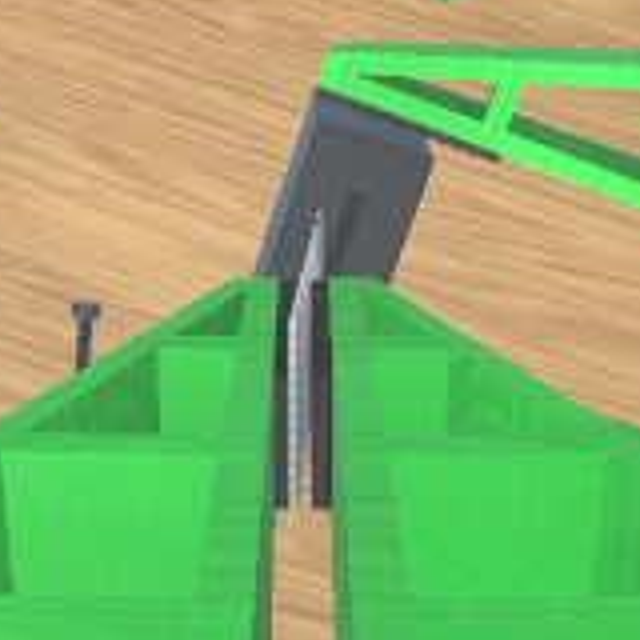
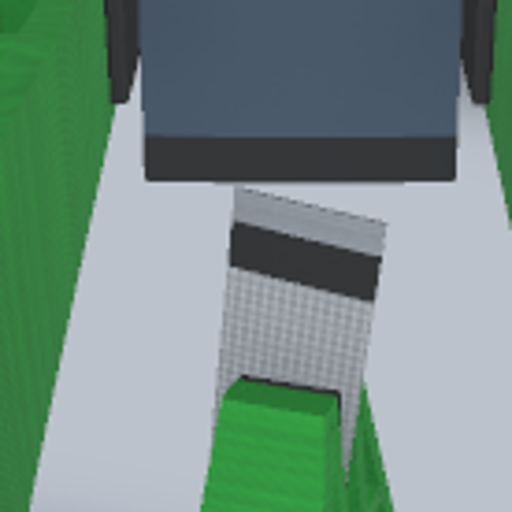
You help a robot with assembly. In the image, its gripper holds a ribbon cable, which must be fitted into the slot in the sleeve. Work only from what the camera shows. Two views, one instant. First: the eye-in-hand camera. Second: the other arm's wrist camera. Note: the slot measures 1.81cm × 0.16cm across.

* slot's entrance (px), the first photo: (333, 264)
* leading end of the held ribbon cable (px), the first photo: (319, 285)
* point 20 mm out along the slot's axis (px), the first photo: (337, 323)
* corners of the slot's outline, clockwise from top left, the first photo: (352, 192), (364, 196), (315, 334), (303, 330)
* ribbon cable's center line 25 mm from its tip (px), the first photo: (309, 337)
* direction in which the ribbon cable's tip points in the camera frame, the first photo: [0.04, -0.14, 0.99]
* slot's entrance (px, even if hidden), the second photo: (300, 158)
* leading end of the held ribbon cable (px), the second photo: (309, 205)
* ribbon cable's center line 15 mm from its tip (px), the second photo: (295, 320)
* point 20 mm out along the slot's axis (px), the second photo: (299, 325)
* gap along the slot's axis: 6 mm
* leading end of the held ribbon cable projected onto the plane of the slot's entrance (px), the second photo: (310, 153)
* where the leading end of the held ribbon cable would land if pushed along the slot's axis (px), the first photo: (318, 268)

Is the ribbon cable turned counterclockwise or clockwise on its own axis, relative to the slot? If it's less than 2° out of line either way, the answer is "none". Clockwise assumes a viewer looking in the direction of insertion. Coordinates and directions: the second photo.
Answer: counterclockwise

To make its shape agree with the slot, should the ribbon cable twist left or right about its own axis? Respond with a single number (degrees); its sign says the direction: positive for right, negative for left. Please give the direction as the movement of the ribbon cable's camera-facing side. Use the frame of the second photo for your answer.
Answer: 18

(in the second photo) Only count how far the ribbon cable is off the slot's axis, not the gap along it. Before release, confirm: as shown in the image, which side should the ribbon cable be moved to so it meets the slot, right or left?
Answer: Left

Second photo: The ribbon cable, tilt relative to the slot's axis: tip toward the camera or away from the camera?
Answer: toward

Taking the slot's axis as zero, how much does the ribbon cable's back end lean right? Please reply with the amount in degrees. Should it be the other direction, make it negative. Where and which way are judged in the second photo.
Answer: -6

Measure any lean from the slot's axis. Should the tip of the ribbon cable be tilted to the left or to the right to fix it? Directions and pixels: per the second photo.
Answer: The tip should be tilted to the left.

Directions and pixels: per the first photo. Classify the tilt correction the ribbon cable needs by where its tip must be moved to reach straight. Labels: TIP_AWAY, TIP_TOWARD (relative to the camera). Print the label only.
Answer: TIP_TOWARD

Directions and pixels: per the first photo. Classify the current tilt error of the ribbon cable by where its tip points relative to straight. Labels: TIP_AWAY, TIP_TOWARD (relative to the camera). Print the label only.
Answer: TIP_AWAY
